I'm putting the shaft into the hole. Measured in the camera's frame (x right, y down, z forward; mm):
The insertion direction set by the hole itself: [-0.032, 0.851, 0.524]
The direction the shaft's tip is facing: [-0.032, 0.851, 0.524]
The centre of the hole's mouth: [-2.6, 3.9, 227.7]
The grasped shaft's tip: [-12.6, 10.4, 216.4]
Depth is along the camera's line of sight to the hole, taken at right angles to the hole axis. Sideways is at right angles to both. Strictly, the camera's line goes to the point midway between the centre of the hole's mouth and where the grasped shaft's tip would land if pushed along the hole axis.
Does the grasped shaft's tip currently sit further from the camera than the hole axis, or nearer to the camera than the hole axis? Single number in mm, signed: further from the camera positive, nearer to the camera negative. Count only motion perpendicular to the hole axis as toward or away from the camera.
-13
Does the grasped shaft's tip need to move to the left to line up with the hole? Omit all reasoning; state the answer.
no
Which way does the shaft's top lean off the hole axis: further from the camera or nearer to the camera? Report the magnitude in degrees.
0°
